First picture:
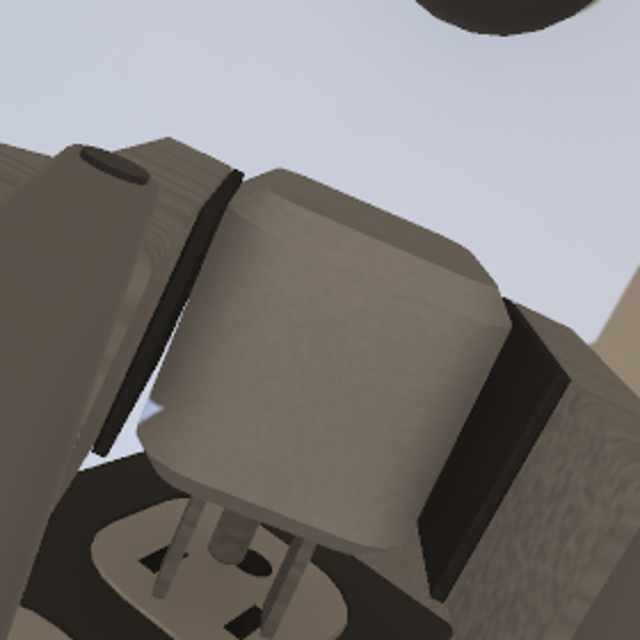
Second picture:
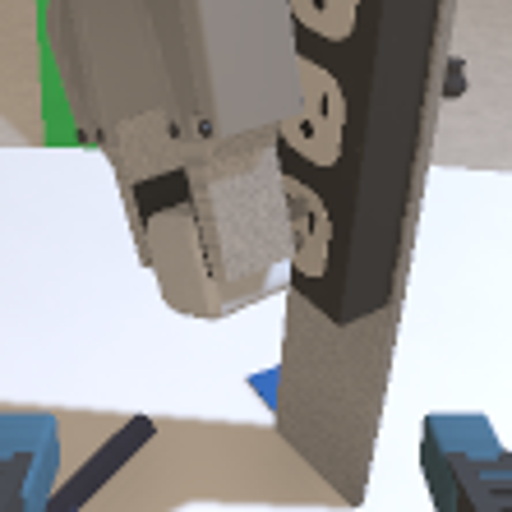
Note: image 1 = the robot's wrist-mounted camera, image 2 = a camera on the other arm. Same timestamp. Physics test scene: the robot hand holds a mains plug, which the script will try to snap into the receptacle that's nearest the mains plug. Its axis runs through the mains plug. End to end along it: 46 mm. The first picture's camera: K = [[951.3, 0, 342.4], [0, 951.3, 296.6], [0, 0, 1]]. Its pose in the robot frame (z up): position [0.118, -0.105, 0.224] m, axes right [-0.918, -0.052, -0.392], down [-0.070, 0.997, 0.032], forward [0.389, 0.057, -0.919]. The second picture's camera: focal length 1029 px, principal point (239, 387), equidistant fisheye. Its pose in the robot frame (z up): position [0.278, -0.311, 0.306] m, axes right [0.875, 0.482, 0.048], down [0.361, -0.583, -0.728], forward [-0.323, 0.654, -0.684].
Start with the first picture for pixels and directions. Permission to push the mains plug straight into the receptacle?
No. Tilt the mains plug's rear end 2.5° right, pivoting on its tip. Roll it 26.7° clockwise, as seen from its rear end. Shift the mains plug 0.001 m right and 0.002 m to the far side. Then push it straight in.
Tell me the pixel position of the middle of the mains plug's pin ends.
(219, 580)
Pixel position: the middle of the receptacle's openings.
(227, 576)
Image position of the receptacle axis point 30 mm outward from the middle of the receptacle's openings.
(336, 362)
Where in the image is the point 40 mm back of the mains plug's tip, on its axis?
(355, 275)
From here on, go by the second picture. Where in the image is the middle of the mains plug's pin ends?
(296, 220)
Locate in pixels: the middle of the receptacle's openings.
(297, 226)
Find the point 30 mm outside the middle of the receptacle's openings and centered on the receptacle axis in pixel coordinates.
(218, 256)
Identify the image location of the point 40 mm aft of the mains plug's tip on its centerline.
(193, 263)
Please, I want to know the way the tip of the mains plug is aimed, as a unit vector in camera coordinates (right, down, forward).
[0.78, -0.40, 0.48]
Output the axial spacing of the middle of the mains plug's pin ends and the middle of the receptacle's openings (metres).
0.000 m
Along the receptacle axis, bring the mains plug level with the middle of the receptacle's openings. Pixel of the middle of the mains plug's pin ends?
(297, 219)
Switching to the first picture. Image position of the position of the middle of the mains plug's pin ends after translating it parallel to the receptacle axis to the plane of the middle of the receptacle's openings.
(217, 583)
